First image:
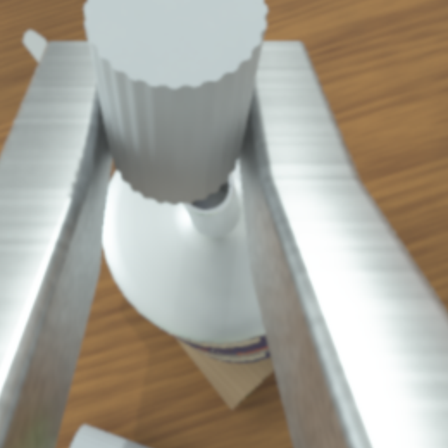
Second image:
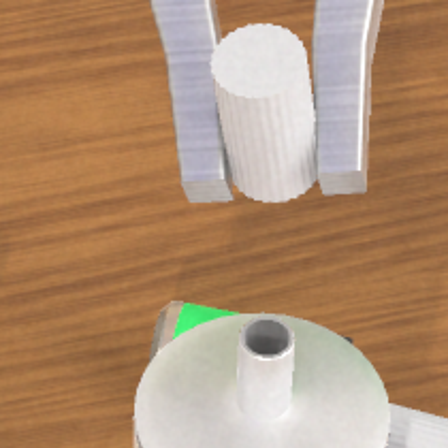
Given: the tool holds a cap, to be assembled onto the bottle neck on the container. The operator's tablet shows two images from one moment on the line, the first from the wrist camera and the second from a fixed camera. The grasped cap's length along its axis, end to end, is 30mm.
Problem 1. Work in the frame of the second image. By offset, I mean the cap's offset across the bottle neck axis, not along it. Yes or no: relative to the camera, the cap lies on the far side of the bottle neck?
Yes
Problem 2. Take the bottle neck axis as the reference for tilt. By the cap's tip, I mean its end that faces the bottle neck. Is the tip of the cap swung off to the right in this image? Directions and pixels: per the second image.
Yes.
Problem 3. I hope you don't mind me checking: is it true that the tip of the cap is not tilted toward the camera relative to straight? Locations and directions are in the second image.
Yes
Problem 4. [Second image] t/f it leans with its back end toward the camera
true
